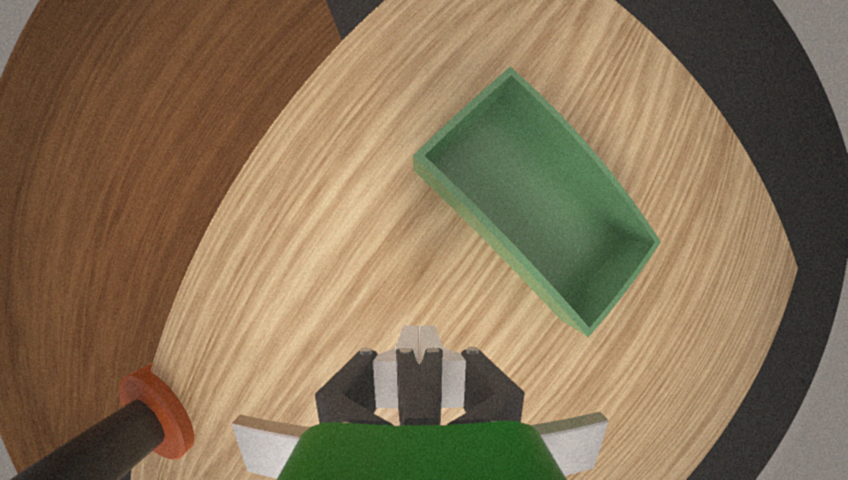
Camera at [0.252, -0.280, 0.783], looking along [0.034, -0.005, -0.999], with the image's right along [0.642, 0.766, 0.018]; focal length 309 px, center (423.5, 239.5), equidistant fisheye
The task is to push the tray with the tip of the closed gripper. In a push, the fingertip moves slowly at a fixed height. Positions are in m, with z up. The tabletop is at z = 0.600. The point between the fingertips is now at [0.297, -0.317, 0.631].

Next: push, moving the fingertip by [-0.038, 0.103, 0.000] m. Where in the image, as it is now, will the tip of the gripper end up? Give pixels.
[524, 160]

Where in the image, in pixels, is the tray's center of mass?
[541, 205]

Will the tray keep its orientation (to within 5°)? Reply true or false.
false
